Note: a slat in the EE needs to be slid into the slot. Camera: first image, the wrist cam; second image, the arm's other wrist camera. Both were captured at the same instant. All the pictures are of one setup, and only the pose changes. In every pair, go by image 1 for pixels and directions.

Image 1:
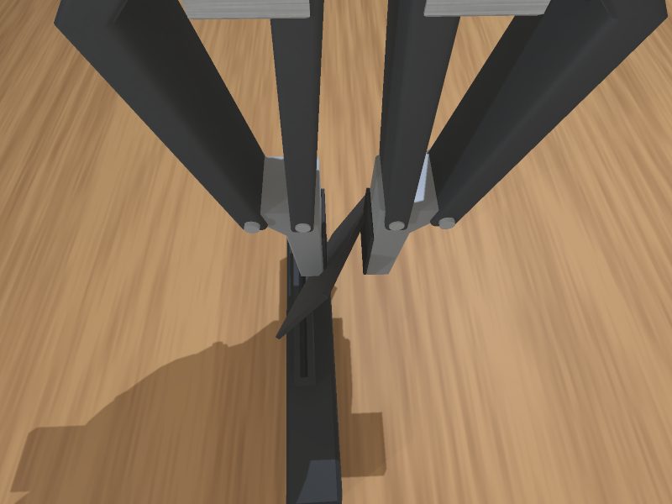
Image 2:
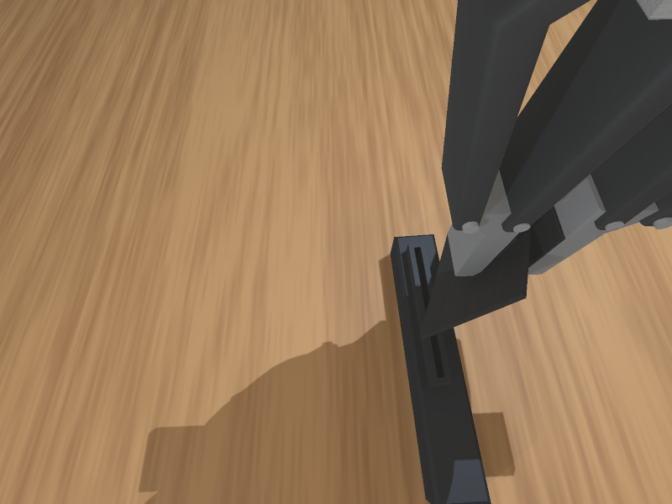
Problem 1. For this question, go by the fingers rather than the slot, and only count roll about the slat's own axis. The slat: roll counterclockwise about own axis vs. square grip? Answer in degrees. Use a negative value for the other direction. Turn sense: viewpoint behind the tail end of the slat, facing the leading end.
-26
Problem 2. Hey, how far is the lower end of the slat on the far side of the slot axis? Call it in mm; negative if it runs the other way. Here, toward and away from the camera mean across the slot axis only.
8.9
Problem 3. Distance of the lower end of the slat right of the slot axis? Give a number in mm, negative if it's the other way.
6.7
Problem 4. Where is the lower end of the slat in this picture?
(308,281)
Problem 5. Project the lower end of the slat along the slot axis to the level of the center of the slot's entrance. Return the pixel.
(310,287)

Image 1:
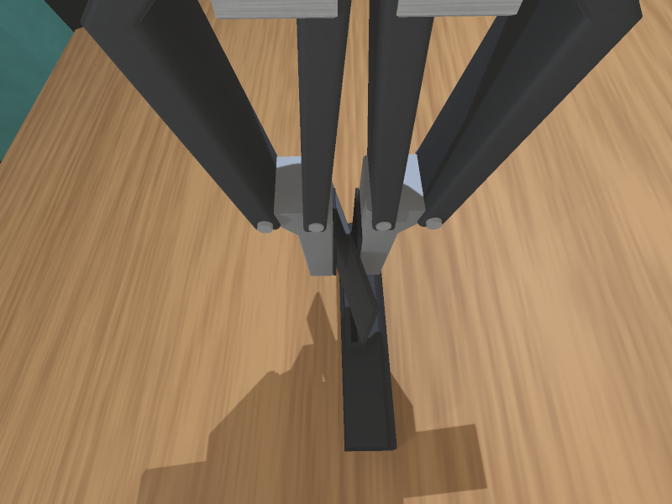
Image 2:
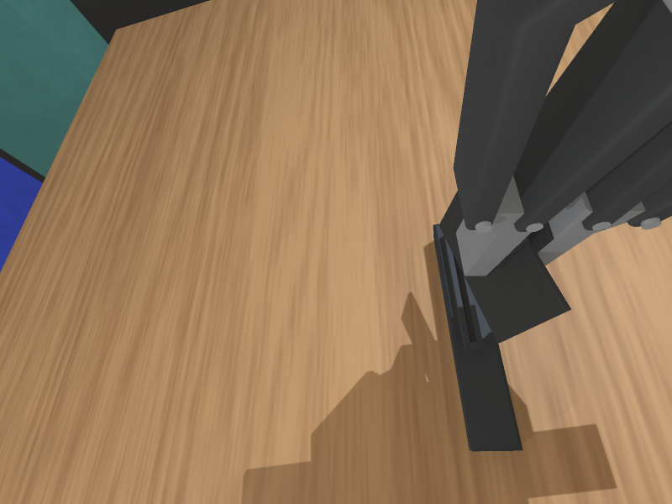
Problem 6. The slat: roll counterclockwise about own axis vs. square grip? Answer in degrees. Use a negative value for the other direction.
16
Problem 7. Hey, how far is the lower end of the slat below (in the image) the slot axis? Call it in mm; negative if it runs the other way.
7.7
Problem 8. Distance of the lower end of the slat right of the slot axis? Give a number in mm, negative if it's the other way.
0.7
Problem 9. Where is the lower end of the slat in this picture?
(342,279)
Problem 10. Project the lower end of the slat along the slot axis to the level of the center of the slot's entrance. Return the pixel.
(353,295)
